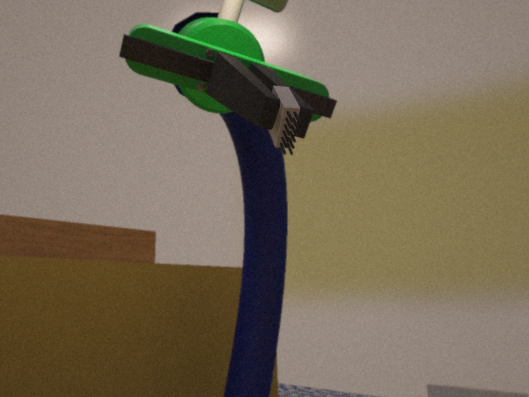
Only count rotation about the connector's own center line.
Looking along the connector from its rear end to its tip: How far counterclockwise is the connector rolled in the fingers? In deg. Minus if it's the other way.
-12

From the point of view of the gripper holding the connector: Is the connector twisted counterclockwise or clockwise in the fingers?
clockwise

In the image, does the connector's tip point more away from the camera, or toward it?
toward
